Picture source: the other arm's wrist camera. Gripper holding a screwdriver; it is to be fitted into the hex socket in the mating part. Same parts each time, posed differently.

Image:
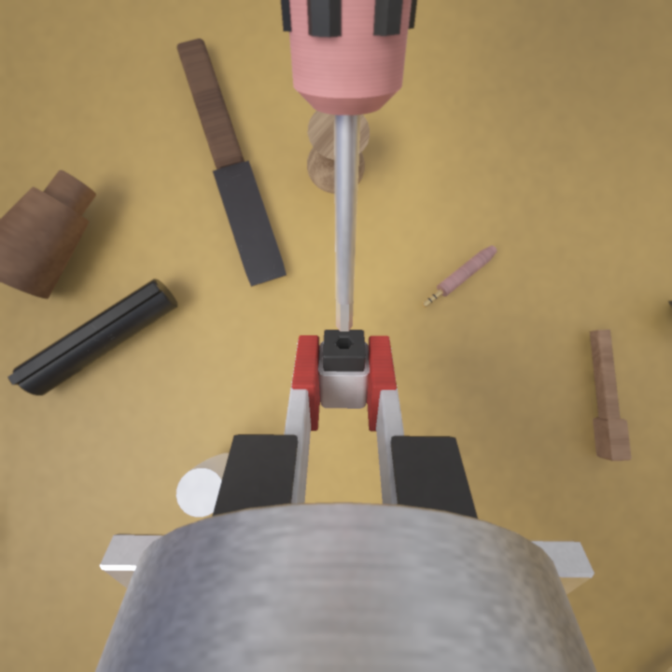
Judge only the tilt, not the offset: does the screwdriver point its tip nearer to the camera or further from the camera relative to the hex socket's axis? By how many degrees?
0°
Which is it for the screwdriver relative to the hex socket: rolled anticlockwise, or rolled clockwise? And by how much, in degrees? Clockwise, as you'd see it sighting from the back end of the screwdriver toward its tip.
0°
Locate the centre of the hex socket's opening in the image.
(344, 342)

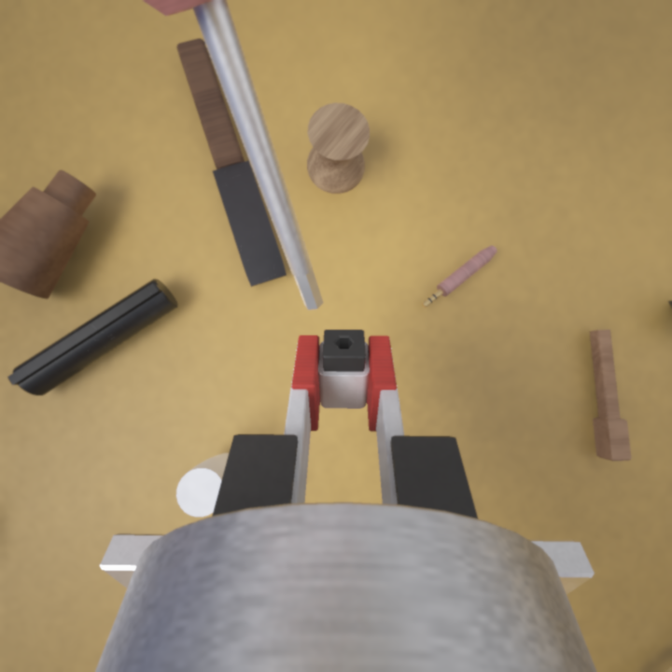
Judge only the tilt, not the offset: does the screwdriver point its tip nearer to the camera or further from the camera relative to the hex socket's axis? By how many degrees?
nearer, 1°
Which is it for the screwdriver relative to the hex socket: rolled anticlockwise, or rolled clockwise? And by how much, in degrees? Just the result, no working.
clockwise, 5°
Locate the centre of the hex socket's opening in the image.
(344, 342)

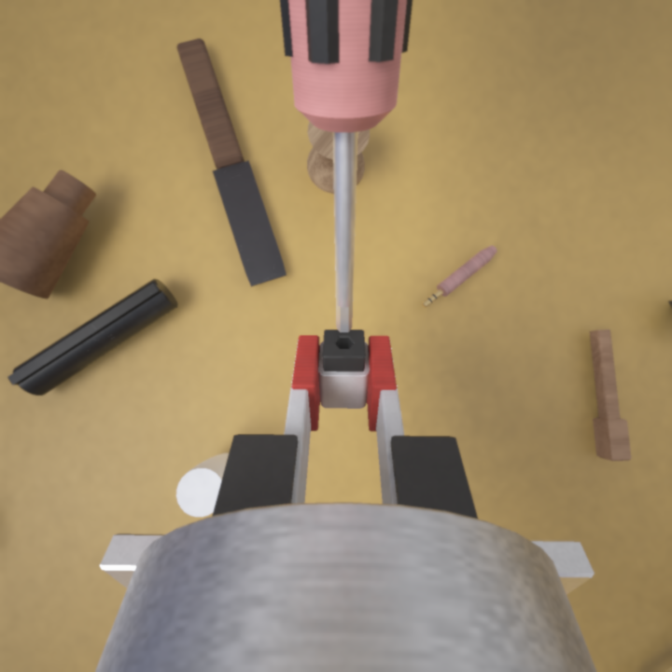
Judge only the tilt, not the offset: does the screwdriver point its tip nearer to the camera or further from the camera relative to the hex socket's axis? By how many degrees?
0°
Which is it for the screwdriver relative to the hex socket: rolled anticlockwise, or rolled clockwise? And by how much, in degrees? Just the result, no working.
0°
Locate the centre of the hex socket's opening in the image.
(344, 342)

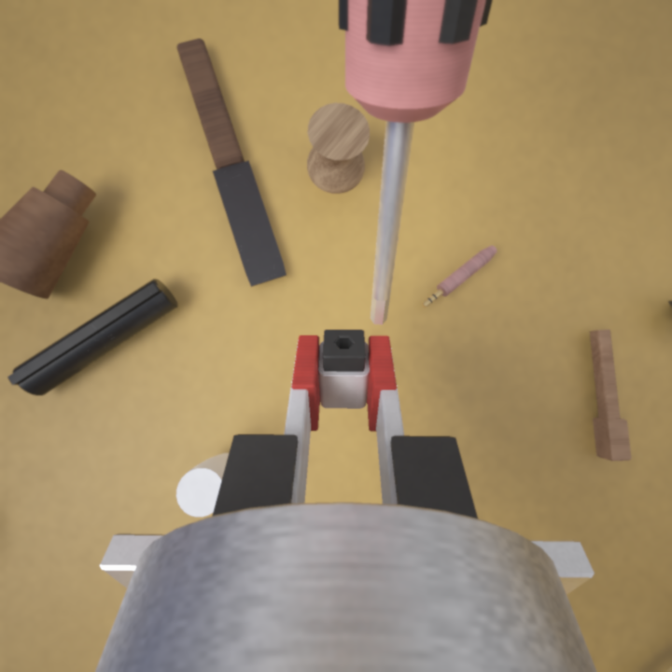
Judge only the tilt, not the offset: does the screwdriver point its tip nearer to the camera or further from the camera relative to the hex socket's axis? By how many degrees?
further, 7°
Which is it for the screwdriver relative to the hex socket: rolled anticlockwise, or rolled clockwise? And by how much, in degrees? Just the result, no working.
clockwise, 7°
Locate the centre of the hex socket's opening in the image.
(344, 342)

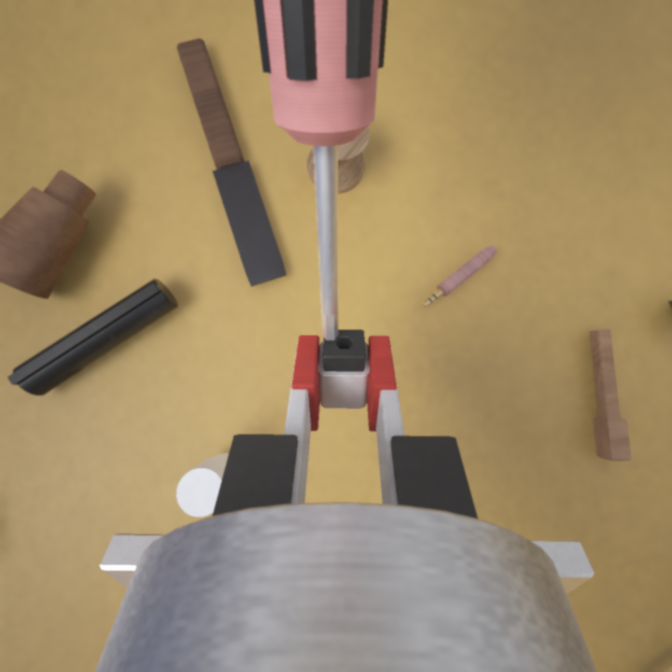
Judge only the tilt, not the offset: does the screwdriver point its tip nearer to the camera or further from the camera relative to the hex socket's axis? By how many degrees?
0°
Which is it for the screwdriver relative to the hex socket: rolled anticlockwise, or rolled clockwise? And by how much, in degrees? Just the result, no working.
anticlockwise, 3°
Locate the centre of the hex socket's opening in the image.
(344, 342)

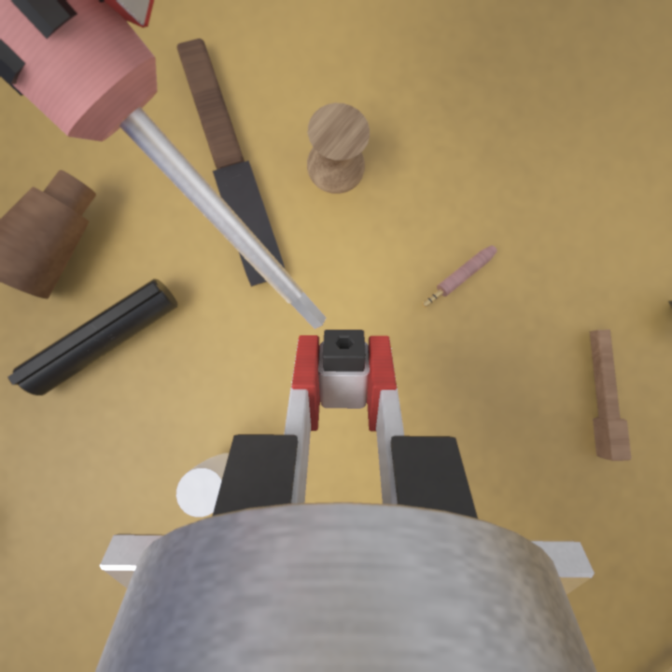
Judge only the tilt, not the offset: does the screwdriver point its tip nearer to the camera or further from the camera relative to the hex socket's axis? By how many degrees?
nearer, 1°
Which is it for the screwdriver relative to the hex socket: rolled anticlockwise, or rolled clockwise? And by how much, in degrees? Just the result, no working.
anticlockwise, 2°
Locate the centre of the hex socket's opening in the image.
(344, 342)

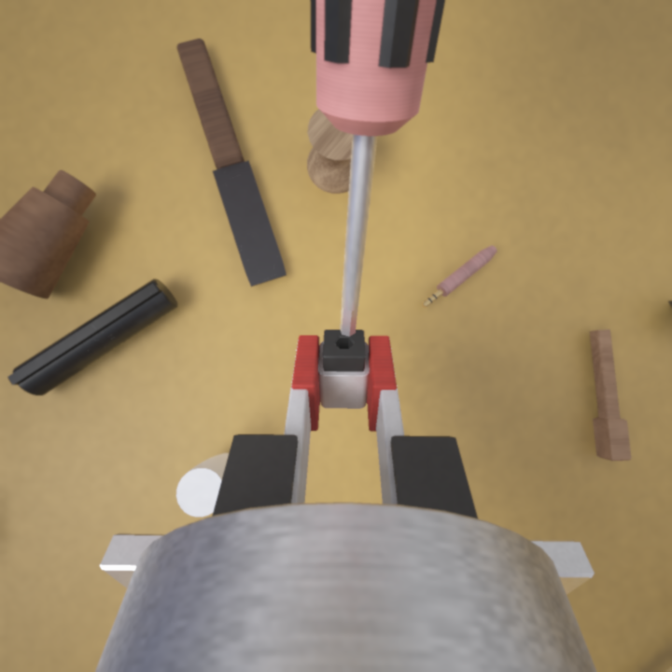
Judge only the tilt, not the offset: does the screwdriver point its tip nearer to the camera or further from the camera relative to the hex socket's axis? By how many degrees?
0°
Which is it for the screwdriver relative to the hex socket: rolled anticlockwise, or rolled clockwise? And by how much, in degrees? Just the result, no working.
clockwise, 19°
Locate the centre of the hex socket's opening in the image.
(344, 342)
